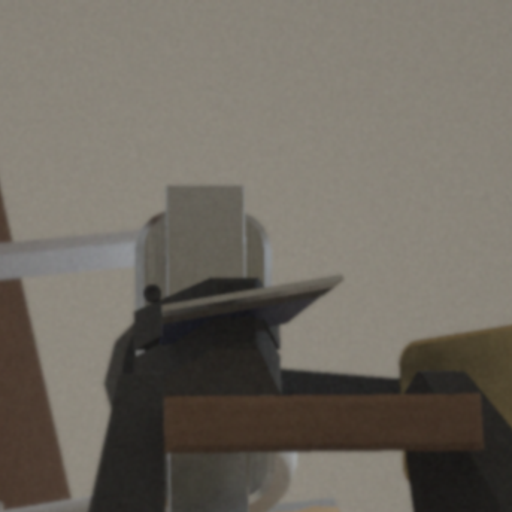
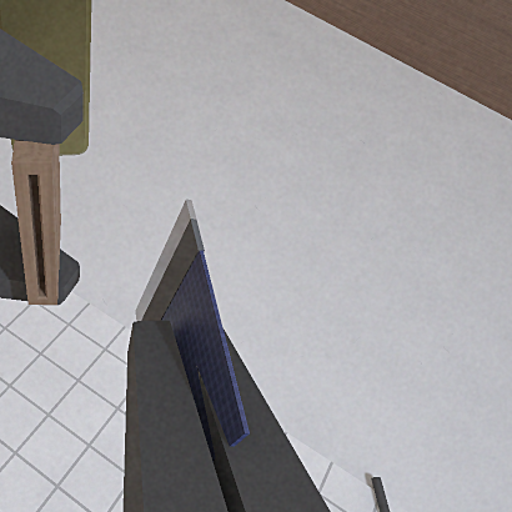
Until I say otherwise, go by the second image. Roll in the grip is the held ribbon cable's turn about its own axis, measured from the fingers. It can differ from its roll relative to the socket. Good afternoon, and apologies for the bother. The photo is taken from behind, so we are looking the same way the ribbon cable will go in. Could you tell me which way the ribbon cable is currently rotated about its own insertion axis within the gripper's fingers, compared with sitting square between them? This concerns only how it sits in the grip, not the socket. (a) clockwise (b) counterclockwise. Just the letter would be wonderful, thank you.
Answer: a
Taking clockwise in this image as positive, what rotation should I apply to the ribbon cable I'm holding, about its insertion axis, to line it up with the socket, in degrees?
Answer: -10°
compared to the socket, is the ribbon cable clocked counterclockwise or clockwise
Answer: clockwise
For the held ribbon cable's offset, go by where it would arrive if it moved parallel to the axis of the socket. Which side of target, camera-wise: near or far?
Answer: Far.
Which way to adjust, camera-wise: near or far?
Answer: Near.
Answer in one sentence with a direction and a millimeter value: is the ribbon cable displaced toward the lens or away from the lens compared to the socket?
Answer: It is displaced 4 mm away from the lens.
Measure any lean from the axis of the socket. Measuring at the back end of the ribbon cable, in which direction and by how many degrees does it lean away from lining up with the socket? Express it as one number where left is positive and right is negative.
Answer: -3°
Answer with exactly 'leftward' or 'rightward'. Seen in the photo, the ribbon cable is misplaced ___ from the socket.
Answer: rightward
